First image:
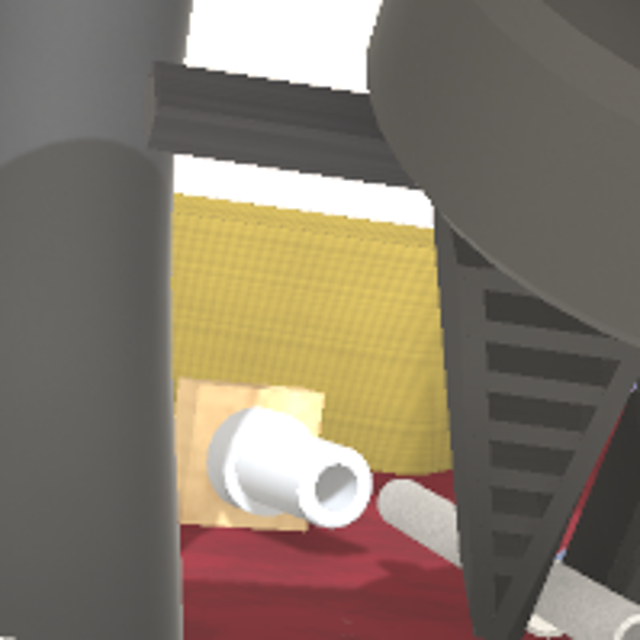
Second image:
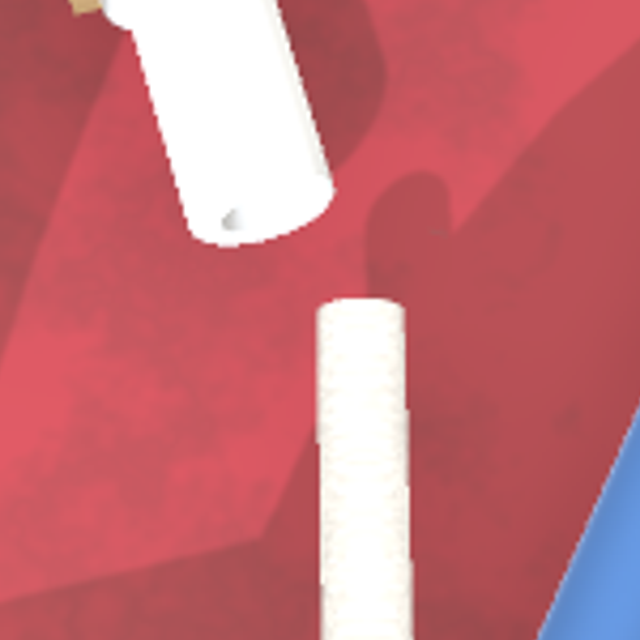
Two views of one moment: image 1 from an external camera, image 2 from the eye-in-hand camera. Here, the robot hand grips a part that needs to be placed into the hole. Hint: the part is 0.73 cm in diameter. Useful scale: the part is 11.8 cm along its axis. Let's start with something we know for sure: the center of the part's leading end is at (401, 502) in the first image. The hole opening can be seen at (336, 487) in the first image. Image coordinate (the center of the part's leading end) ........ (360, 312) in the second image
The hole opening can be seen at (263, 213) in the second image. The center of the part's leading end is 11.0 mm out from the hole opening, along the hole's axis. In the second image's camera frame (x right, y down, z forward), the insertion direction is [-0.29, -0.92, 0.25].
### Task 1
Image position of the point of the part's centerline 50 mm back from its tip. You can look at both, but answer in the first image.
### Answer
(487, 553)
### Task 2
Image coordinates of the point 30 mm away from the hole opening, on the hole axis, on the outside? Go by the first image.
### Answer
(431, 521)
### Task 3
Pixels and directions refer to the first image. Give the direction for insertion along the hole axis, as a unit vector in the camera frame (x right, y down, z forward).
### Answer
[-0.42, -0.16, 0.90]
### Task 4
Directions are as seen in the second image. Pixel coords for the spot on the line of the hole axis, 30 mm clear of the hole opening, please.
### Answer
(362, 542)
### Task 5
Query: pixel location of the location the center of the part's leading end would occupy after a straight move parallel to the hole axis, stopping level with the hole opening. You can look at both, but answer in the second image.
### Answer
(324, 196)
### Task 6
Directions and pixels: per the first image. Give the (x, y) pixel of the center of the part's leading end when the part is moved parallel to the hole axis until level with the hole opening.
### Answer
(367, 490)
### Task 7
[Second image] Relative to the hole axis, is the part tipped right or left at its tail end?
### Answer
Left
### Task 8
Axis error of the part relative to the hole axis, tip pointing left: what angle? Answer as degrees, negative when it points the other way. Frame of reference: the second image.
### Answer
-15
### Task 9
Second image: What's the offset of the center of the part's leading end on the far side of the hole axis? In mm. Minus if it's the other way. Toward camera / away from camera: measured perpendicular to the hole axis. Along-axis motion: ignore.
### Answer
0
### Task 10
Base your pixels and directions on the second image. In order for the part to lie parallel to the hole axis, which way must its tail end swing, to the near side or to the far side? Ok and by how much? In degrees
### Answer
Far side, 1 degree
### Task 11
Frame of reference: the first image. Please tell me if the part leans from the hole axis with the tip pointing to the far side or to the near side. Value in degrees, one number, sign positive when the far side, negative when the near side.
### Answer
15
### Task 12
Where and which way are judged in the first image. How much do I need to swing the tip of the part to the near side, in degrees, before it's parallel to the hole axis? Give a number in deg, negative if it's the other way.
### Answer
15
